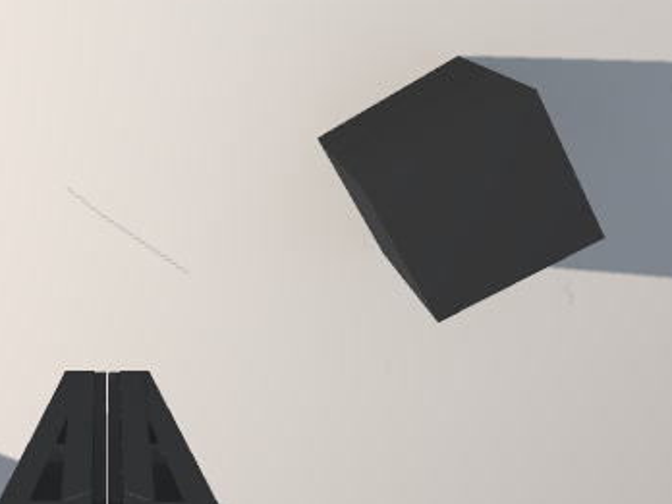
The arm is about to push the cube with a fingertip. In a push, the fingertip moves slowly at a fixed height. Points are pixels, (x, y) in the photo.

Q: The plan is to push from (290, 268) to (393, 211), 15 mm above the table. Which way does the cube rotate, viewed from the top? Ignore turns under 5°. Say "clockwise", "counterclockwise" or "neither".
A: neither
